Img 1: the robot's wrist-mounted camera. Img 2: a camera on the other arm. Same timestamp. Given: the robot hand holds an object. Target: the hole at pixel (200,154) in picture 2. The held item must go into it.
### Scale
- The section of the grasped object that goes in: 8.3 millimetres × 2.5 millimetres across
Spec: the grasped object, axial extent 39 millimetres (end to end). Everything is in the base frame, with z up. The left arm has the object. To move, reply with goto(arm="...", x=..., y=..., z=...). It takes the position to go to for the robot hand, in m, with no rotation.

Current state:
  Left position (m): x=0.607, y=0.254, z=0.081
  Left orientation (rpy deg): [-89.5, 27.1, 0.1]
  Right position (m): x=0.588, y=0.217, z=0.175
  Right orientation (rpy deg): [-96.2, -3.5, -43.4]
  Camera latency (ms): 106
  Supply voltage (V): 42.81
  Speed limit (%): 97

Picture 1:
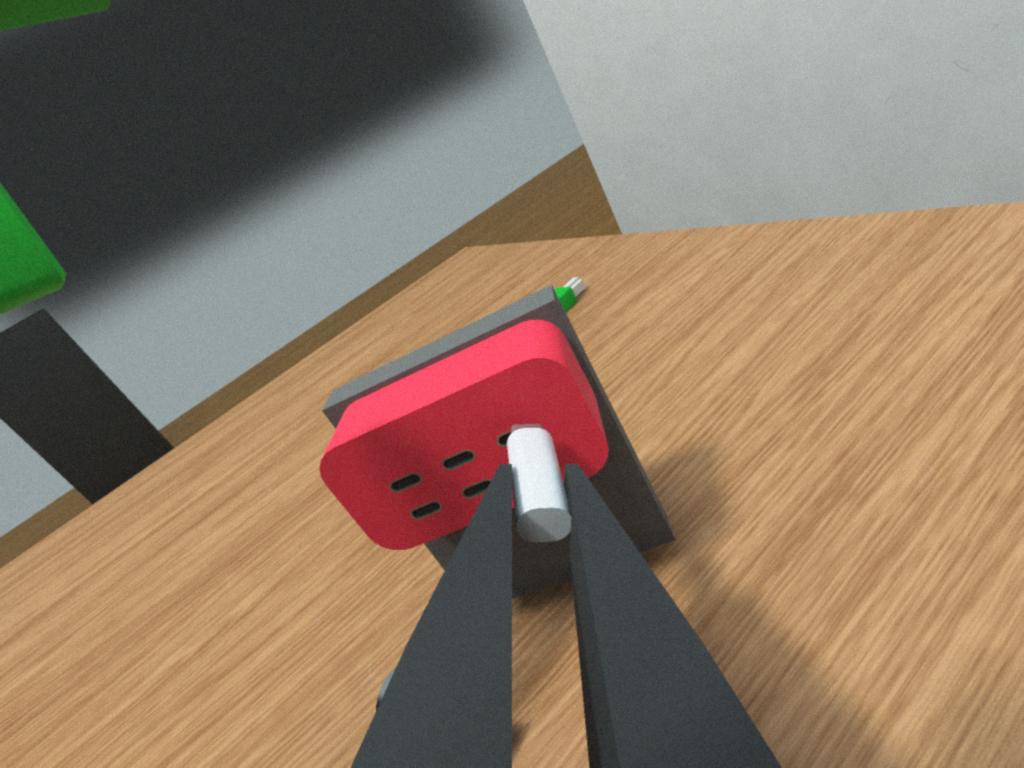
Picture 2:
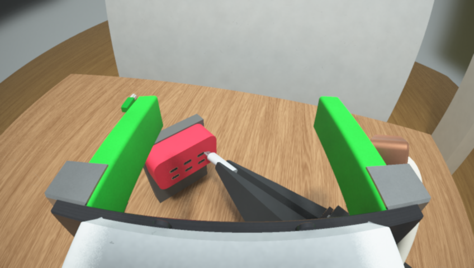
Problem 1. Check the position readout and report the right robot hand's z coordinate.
0.175
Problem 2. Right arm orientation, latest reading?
[-96.2, -3.5, -43.4]
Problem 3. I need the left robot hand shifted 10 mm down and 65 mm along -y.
goto(arm="left", x=0.607, y=0.189, z=0.071)
